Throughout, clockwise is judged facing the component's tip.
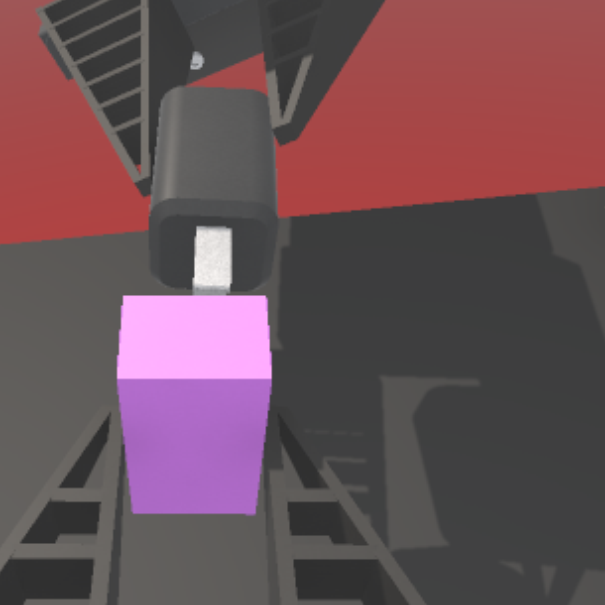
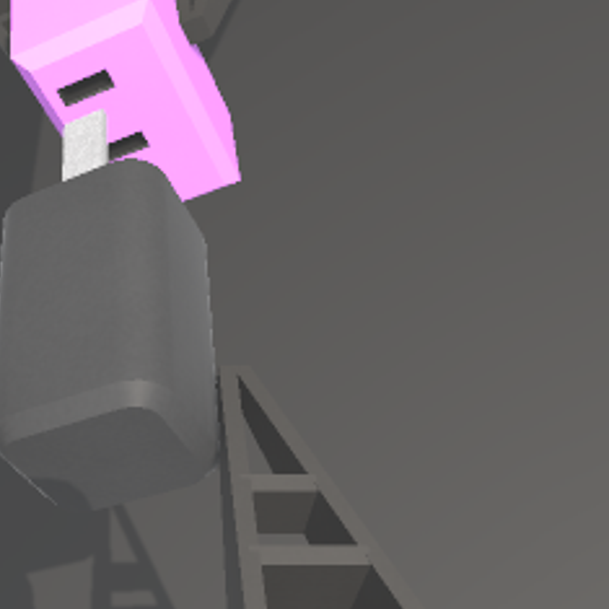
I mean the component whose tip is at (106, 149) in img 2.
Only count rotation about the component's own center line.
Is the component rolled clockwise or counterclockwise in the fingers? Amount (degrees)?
Clockwise, 27°
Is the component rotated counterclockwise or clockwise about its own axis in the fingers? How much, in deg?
Clockwise, 27°
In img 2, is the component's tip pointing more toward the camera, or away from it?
Away
